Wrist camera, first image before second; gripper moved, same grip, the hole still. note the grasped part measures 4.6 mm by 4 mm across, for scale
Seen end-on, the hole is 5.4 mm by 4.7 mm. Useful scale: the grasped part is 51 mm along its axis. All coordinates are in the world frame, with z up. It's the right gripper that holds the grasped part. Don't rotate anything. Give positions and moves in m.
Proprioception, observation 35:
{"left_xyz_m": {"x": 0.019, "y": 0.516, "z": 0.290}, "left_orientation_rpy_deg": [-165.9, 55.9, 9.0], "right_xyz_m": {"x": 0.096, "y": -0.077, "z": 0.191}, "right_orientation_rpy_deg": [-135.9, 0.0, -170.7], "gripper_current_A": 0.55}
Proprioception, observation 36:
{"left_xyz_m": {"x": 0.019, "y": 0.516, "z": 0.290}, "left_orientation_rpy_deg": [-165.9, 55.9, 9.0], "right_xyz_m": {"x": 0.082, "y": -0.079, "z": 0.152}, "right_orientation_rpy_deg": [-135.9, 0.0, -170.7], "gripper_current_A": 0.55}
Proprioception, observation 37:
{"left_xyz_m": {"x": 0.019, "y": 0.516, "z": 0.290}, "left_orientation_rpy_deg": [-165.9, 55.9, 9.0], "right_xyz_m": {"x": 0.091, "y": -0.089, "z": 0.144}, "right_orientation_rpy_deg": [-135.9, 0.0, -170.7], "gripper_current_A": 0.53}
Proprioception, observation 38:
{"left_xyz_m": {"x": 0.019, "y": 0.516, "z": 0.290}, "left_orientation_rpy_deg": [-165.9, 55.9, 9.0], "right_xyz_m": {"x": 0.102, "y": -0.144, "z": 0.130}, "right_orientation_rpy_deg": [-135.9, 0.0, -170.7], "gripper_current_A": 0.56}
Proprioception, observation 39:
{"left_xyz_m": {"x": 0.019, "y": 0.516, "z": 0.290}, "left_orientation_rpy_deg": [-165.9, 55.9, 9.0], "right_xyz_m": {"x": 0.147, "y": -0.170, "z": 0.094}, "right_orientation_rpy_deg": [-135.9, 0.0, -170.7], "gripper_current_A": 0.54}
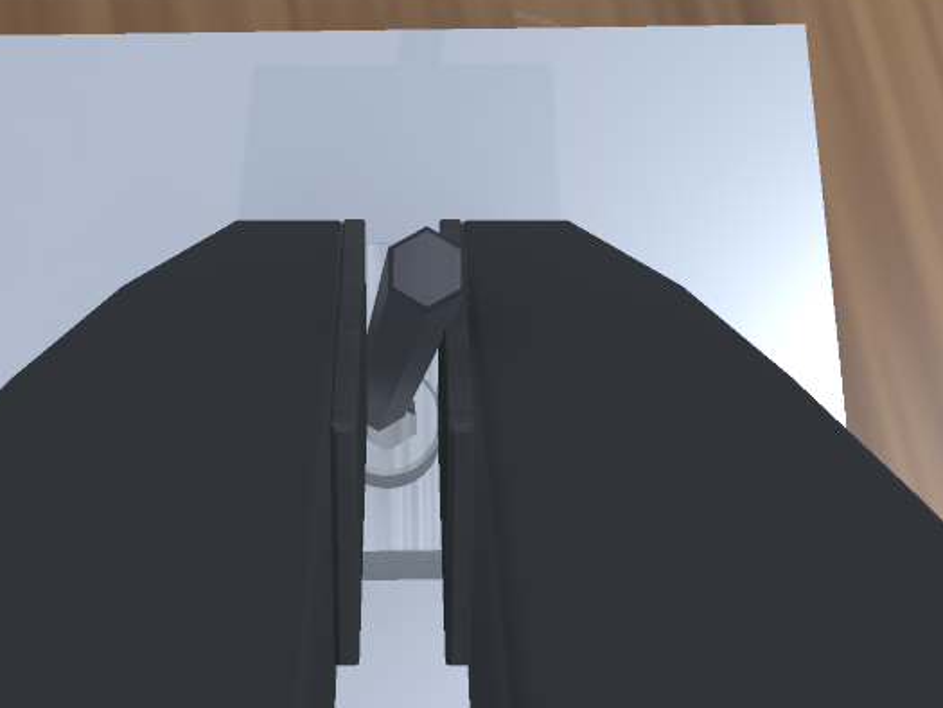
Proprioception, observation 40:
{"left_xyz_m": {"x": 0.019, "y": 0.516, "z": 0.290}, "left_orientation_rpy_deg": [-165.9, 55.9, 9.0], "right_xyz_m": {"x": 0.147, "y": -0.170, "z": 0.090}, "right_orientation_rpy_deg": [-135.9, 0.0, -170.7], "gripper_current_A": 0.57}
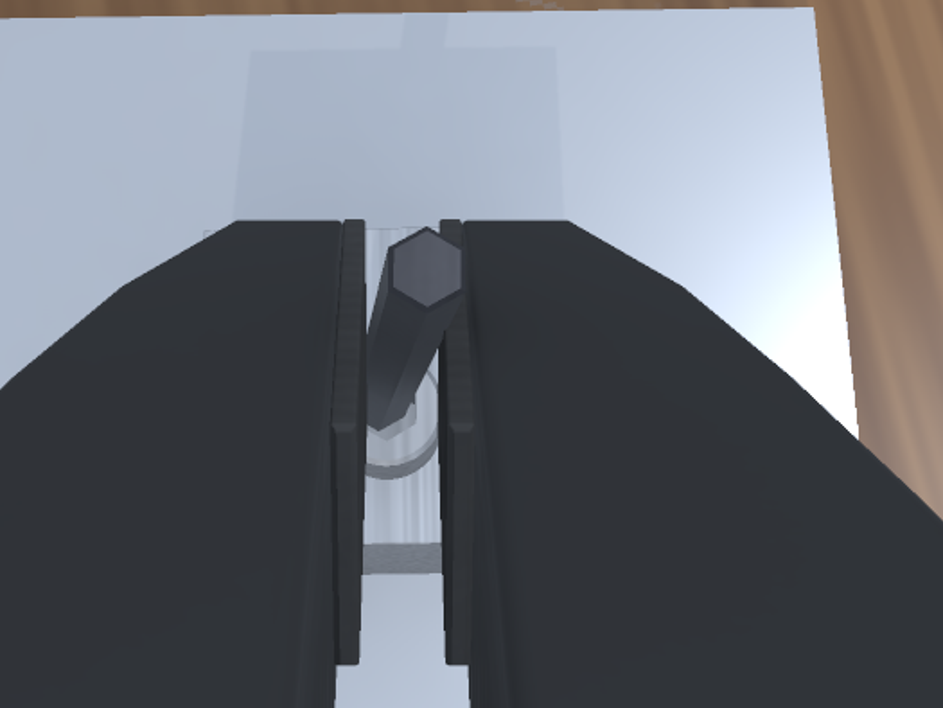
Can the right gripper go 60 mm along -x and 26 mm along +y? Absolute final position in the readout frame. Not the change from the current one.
{"x": 0.087, "y": -0.144, "z": 0.090}
